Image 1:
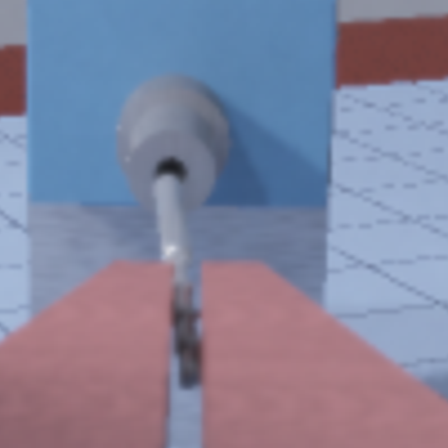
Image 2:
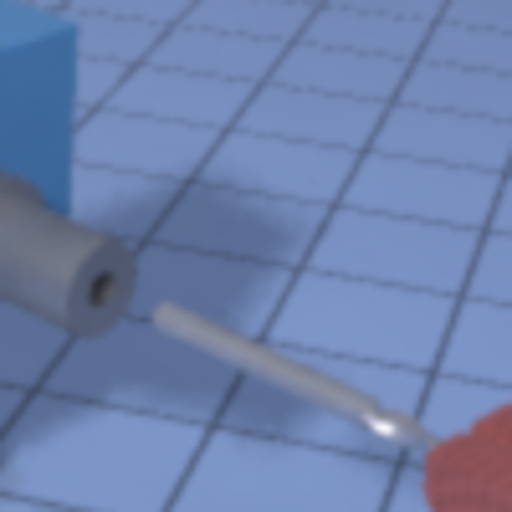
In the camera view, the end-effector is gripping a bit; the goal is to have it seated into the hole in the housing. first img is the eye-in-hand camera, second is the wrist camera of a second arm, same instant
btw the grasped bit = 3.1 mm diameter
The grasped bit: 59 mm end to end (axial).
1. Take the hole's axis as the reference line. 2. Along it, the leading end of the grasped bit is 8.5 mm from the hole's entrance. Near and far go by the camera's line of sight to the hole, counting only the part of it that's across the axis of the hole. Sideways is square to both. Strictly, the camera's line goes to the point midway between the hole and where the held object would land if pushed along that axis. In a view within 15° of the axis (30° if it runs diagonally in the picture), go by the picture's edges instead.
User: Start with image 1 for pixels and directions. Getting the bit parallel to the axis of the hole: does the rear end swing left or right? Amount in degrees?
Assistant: Left, 3.4°
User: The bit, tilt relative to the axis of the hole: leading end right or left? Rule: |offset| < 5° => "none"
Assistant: none
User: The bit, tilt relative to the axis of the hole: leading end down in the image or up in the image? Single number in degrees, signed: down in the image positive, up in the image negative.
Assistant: -2.4
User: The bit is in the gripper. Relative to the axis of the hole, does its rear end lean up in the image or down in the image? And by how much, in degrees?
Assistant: Down, 2.4°
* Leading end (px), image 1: (167, 187)
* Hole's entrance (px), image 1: (170, 173)
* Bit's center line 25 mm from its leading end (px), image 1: (177, 256)
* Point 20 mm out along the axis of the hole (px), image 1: (168, 216)
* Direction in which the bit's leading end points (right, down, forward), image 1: [0.00, -0.38, 0.92]
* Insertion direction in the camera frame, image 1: [0.06, -0.34, 0.94]
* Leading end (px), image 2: (160, 315)
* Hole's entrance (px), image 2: (102, 290)
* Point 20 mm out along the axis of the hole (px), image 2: (247, 358)
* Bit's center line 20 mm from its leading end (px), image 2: (320, 390)
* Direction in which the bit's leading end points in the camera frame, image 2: [-0.79, -0.22, 0.58]
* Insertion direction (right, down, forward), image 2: [-0.75, -0.19, 0.63]
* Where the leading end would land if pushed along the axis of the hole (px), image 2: (100, 287)
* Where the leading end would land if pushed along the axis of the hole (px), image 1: (168, 169)
